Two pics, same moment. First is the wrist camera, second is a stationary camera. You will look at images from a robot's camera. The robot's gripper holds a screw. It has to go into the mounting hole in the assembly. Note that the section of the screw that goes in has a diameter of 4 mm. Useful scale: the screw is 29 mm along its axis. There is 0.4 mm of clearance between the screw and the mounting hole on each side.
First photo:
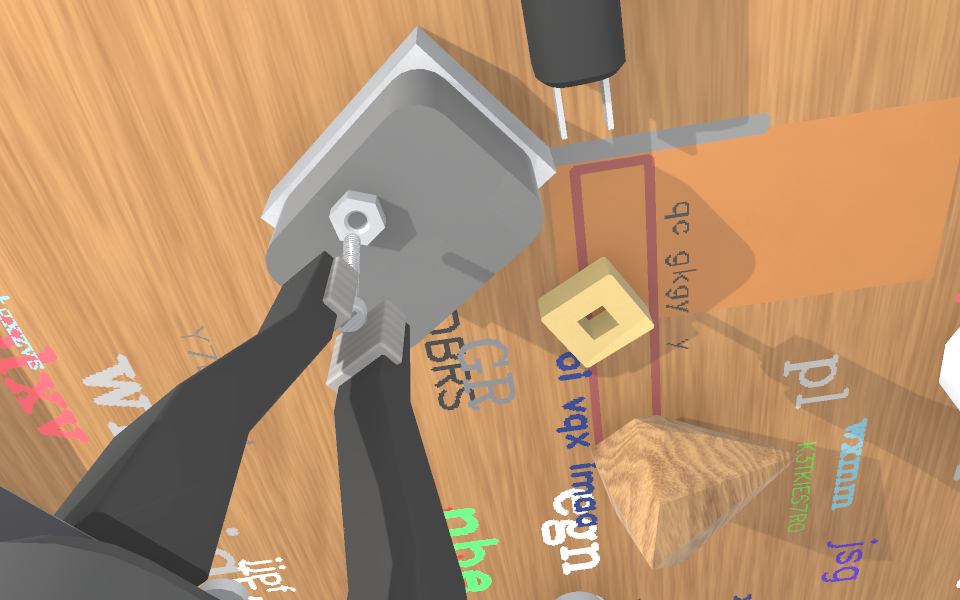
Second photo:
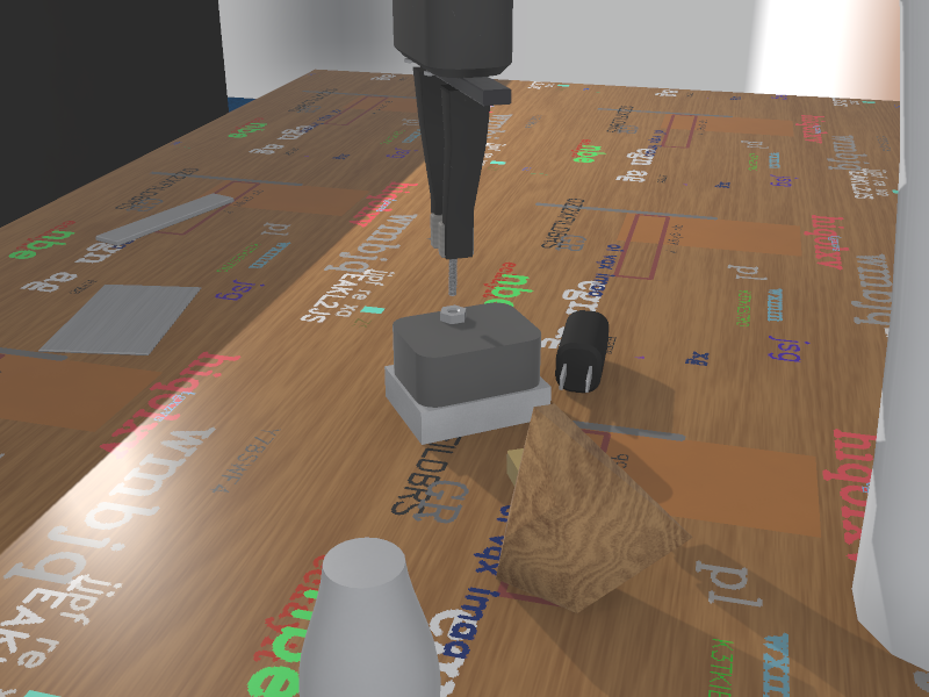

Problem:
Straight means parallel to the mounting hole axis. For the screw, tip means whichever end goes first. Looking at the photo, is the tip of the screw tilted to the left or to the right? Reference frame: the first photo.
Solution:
To the left.

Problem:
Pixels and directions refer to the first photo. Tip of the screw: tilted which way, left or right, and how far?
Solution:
4° to the left
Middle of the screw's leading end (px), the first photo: (352, 239)
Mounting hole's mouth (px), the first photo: (357, 222)
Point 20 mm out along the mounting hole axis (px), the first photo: (349, 266)
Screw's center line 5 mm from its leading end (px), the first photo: (351, 252)
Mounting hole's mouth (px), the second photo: (453, 310)
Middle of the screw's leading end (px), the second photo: (452, 294)
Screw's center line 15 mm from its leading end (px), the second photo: (453, 266)
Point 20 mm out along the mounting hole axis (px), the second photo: (453, 272)
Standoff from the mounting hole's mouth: 8.4 mm
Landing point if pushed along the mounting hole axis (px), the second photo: (452, 310)
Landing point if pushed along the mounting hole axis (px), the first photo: (355, 222)
